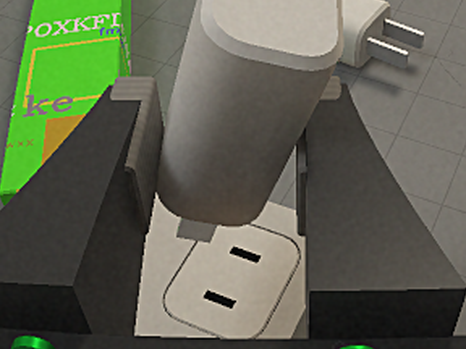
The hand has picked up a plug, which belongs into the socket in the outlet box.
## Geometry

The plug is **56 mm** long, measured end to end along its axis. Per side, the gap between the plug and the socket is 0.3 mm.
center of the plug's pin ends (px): (196,208)
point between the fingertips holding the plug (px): (228,109)
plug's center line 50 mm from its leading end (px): (266,17)
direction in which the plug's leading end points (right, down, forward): [-0.29, 0.58, 0.76]
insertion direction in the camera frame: [0.01, 0.69, 0.72]
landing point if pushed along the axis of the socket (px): (210,282)

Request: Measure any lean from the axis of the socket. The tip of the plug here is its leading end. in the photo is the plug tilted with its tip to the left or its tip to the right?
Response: left

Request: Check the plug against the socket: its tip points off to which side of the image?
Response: Left

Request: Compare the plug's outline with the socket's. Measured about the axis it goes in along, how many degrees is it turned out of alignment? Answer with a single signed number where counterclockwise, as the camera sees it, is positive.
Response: +23 degrees

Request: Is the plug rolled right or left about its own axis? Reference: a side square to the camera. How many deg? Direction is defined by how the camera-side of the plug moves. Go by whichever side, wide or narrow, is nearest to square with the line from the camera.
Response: right, 11°

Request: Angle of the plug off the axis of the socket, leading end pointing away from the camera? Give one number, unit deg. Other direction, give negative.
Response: 10

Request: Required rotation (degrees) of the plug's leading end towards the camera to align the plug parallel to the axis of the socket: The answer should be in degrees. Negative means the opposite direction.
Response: 10

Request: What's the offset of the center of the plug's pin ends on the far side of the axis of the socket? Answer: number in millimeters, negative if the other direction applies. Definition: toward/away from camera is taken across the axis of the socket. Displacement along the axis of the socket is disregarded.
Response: -0.6
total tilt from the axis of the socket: 19°
